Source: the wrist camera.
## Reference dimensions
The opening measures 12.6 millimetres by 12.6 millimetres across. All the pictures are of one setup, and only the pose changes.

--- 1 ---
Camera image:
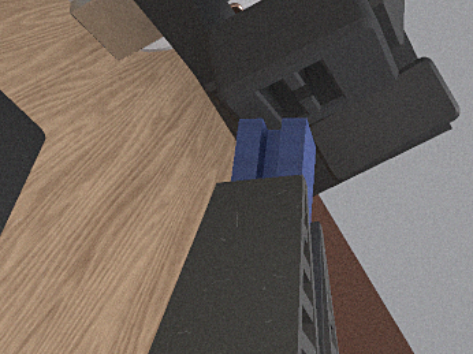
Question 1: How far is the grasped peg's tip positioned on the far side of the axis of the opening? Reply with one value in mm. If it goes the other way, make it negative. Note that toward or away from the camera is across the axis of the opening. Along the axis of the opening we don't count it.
1.9
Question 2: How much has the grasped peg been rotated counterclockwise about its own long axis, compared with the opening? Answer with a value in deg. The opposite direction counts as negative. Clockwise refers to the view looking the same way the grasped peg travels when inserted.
-13
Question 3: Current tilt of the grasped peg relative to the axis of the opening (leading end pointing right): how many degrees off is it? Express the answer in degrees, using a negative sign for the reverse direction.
21
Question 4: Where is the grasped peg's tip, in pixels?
(279, 134)
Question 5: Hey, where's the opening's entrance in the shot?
(302, 95)
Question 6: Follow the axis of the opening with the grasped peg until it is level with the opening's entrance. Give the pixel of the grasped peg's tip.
(272, 111)

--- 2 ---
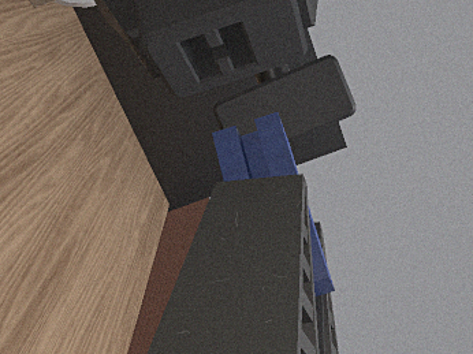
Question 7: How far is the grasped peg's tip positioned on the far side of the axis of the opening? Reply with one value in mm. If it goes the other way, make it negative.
1.0
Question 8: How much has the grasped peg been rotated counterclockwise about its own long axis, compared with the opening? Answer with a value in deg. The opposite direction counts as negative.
0
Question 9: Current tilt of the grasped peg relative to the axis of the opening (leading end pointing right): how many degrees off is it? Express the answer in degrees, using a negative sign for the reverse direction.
-1
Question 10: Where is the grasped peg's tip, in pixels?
(252, 137)
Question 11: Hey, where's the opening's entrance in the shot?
(219, 54)
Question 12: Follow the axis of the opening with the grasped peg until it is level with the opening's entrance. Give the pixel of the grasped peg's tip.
(230, 55)
